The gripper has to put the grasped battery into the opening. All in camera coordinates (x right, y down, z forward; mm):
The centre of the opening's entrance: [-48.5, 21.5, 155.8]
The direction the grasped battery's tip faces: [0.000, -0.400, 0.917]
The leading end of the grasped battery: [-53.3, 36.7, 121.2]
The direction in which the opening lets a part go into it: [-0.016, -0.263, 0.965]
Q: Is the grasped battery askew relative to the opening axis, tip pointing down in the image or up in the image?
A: up
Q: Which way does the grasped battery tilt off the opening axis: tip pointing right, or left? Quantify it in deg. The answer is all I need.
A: right, 1°
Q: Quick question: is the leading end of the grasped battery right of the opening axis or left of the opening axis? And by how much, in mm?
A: left, 5 mm
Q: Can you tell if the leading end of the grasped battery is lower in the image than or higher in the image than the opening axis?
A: lower
